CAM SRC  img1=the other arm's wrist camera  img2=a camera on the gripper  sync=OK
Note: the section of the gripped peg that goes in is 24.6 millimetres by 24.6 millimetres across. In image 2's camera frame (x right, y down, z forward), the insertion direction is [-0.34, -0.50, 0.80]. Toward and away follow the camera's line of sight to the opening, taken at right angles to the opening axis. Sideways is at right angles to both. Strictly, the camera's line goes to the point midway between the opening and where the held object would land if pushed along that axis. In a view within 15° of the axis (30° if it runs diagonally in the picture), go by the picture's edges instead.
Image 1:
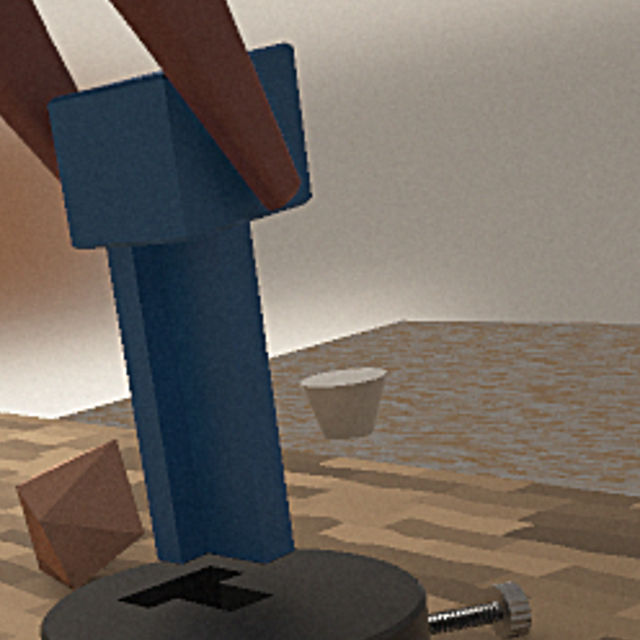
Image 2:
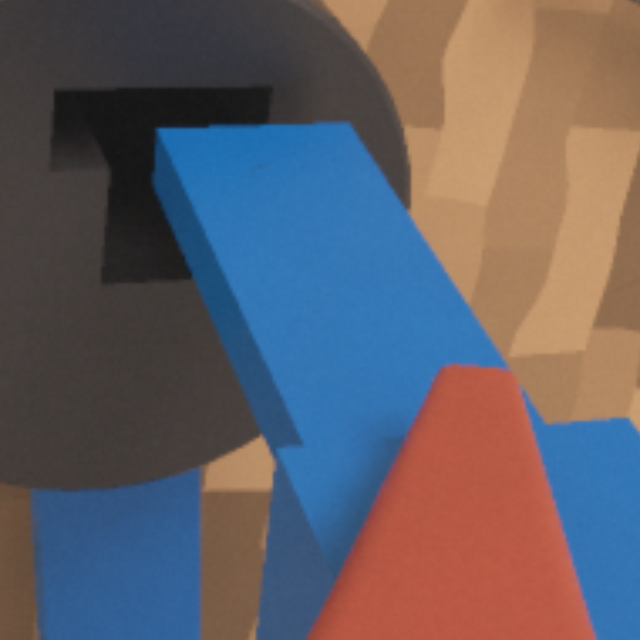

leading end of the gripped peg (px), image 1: (237, 551)
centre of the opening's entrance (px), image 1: (206, 592)
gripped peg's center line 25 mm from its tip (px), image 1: (221, 444)
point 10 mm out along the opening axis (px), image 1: (201, 550)
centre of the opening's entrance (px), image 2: (156, 187)
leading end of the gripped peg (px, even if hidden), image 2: (245, 210)
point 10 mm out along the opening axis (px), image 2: (176, 224)
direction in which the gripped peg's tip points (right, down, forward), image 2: [-0.30, -0.50, 0.81]
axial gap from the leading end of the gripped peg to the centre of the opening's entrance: 7 mm
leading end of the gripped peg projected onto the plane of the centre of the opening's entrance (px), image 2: (230, 186)
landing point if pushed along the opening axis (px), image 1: (241, 579)
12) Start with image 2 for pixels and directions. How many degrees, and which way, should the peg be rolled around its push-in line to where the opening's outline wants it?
2° clockwise.
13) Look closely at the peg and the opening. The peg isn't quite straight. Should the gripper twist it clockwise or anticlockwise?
clockwise
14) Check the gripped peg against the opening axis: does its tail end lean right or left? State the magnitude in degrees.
2 degrees left
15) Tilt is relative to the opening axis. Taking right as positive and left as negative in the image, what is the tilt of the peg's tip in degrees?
2°
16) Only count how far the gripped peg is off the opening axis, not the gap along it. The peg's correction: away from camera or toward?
Toward the camera.
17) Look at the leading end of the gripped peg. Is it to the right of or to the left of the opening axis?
right
